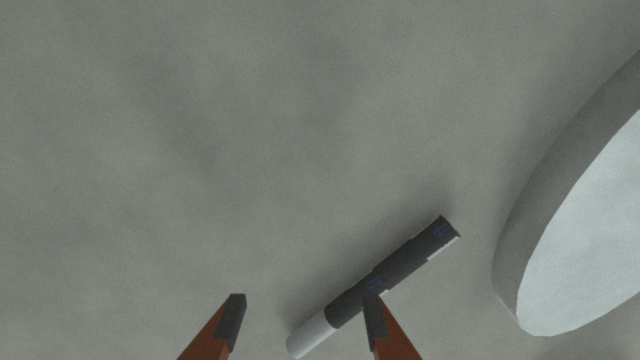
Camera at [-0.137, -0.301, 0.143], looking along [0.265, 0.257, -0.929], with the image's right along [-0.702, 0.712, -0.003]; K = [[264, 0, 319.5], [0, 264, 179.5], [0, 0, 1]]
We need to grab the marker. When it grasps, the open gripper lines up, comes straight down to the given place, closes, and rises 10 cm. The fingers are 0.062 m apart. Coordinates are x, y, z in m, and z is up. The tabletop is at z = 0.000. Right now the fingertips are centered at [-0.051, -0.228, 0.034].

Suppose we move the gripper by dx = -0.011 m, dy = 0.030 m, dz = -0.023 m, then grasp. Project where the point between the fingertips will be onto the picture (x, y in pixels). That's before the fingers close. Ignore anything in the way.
[352, 286]

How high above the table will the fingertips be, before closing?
0.011 m

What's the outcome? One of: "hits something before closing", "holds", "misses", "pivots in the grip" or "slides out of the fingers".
slides out of the fingers
